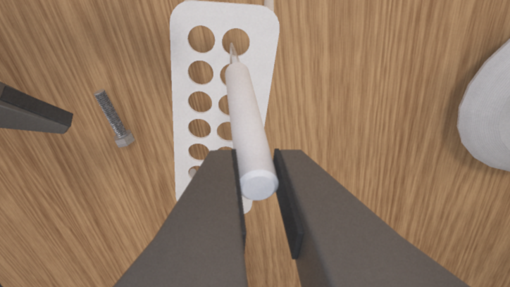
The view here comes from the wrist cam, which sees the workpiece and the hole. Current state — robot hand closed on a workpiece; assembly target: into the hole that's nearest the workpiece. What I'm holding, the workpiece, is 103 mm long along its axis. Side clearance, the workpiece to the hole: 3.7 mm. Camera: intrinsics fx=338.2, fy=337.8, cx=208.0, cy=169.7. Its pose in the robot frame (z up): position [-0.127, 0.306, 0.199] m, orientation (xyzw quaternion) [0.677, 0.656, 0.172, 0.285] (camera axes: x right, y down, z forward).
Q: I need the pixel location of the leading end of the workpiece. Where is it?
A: (231, 43)
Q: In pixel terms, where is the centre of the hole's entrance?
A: (235, 42)
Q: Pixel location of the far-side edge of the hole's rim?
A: (232, 56)
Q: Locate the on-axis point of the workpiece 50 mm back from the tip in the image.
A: (239, 89)
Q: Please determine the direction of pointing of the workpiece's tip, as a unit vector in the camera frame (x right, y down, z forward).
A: [-0.01, -0.61, 0.79]
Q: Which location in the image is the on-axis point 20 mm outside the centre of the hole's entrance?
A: (232, 57)
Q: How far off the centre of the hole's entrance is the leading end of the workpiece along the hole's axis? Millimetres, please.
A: 2.8 mm
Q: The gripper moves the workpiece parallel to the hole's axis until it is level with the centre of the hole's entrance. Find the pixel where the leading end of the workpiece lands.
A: (231, 41)
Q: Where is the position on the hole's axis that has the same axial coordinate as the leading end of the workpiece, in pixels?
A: (235, 44)
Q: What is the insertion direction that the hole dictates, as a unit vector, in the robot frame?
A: [0.00, 0.00, -1.00]
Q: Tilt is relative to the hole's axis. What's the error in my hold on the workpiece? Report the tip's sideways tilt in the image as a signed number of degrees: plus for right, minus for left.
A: -8°
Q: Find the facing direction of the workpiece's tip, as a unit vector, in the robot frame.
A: [-0.01, -0.15, -0.99]
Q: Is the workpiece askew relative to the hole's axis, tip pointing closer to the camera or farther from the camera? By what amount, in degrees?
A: farther, 2°
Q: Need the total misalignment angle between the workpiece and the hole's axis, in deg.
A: 8°
